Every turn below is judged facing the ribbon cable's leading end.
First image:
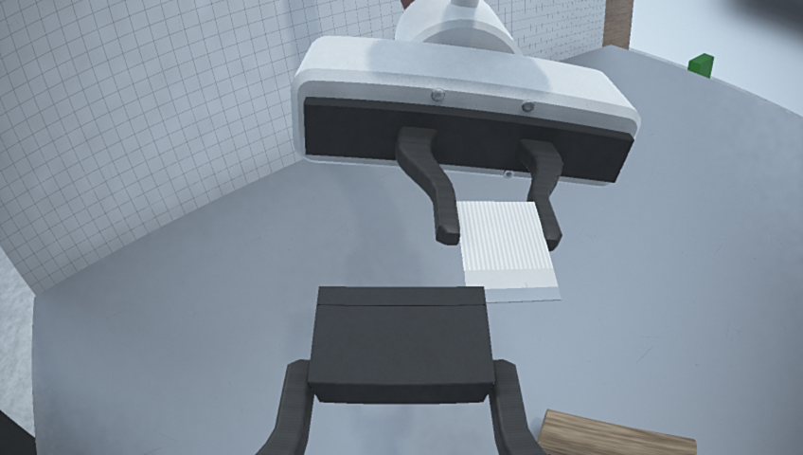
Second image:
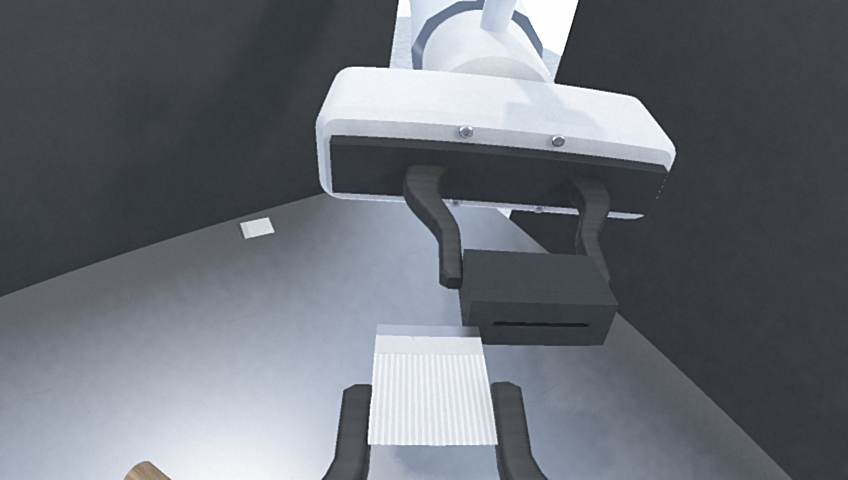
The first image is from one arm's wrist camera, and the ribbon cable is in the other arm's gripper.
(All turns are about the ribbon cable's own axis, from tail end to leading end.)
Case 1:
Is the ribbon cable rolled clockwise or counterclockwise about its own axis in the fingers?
Counterclockwise
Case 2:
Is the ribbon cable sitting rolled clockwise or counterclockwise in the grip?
Counterclockwise
